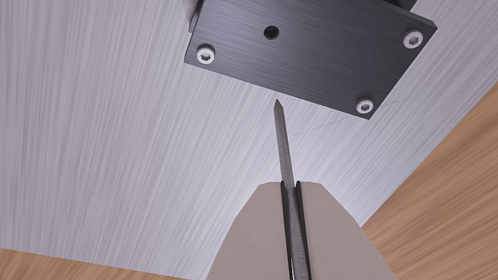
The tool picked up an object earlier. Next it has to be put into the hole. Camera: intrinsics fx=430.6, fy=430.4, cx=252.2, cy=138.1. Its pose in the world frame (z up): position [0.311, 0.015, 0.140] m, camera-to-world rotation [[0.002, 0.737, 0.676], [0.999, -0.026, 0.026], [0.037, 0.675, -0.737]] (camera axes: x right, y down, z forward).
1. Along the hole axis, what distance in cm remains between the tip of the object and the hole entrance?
2.80 cm
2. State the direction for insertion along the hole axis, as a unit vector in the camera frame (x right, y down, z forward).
[-0.04, -0.68, 0.74]
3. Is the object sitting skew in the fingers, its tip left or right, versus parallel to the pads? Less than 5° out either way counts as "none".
none
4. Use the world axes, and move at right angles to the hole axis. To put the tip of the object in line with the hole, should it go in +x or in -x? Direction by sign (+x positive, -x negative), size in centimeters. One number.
-0.34
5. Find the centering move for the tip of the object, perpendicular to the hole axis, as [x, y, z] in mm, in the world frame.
[-3.4, 0.5, 0.0]
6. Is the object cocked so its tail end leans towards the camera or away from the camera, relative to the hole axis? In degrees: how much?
away, 2°
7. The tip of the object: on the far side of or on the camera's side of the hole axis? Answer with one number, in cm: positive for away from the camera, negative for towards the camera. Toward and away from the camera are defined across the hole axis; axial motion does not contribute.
0.33
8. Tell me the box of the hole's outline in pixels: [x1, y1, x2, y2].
[265, 27, 277, 38]
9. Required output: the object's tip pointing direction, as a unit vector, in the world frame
[-0.04, -0.01, -1.00]
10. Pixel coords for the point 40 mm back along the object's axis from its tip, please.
(295, 234)
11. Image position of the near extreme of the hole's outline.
(270, 27)
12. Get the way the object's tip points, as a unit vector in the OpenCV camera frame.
[-0.05, -0.70, 0.71]
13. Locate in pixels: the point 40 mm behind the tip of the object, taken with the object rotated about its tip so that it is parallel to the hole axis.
(293, 229)
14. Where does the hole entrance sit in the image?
(271, 32)
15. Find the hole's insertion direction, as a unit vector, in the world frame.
[0.00, 0.00, -1.00]
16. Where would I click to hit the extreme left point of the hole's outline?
(265, 33)
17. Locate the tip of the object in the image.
(276, 99)
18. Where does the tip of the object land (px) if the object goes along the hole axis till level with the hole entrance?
(269, 43)
